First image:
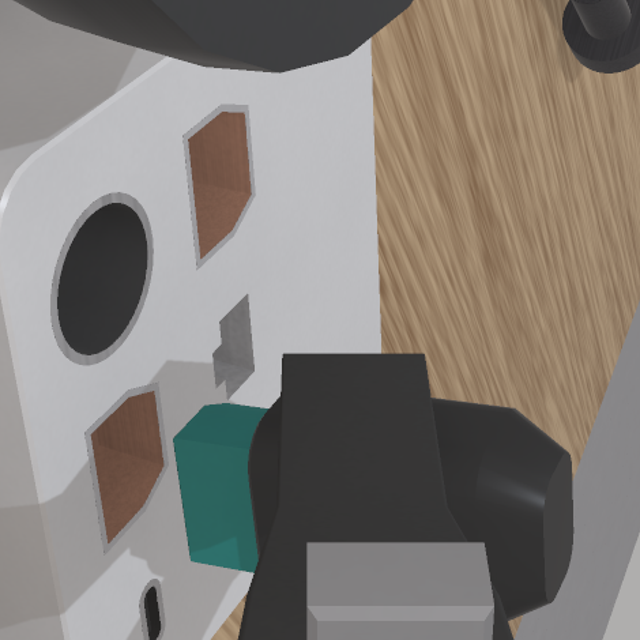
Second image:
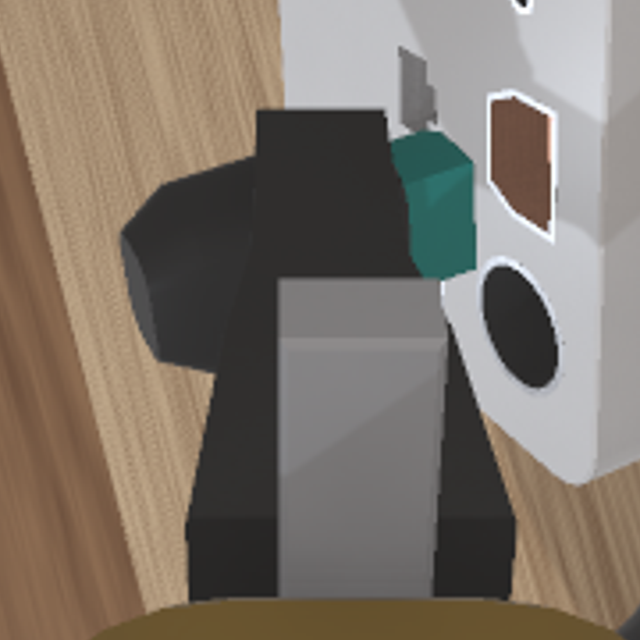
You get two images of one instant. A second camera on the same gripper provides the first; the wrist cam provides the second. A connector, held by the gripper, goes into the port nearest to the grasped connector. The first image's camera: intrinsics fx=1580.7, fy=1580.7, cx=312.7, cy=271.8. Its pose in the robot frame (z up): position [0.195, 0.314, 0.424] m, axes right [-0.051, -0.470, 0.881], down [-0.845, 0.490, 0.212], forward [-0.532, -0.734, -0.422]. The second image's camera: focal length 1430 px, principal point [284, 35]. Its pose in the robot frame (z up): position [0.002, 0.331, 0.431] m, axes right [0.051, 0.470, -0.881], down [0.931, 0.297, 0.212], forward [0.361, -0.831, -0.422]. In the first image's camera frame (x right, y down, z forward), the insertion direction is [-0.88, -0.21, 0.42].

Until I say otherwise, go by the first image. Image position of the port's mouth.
[129, 459]
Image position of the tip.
[205, 471]
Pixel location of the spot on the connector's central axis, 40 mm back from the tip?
[556, 526]
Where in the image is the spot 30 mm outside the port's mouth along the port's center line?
[365, 533]
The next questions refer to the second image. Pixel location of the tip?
[451, 190]
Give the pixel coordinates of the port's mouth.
[520, 158]
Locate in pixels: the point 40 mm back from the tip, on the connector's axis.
[140, 295]
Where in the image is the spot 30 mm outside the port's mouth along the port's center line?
[309, 222]
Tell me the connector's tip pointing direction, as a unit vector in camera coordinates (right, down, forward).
[0.91, -0.27, 0.31]
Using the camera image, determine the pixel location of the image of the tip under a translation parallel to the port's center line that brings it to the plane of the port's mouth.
[519, 168]
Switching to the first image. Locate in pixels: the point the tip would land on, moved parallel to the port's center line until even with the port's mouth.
[129, 447]
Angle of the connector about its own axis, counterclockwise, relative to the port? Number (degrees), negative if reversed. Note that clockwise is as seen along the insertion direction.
-6
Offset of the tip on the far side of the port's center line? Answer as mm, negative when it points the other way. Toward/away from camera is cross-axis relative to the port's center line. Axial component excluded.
-1
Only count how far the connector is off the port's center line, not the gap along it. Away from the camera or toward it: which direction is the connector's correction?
Away from the camera.
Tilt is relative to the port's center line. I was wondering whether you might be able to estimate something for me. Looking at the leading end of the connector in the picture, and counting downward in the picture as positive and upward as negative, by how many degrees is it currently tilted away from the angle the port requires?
+7°
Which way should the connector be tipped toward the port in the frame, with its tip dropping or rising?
rising
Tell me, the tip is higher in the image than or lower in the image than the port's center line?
Higher
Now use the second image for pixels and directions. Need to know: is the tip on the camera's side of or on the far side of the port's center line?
Far side
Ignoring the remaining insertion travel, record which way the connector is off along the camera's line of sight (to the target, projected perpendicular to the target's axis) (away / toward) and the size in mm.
Away, 1 mm
